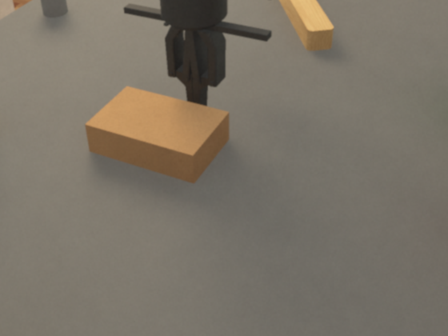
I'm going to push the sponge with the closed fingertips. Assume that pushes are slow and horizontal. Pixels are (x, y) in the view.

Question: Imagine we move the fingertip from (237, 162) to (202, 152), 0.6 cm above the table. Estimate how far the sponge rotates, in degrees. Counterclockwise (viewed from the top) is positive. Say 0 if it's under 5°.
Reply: 0
